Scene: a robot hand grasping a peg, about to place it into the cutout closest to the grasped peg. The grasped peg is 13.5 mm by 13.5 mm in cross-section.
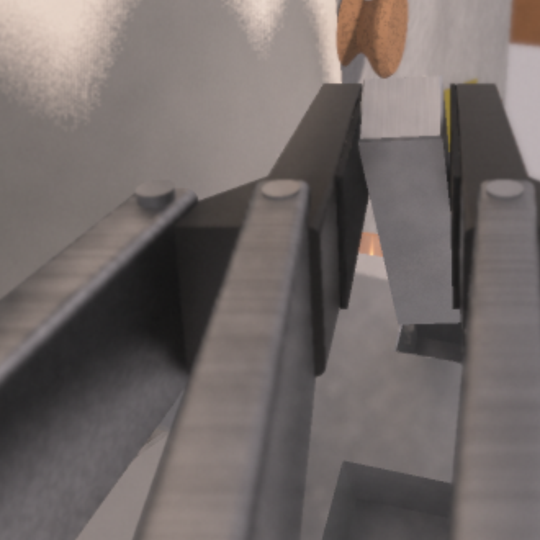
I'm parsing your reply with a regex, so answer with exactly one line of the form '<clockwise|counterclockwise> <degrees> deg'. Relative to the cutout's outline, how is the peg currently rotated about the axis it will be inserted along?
counterclockwise 12 deg

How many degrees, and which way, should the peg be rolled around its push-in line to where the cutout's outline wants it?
12° clockwise.

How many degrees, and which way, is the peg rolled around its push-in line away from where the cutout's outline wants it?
12° counterclockwise.
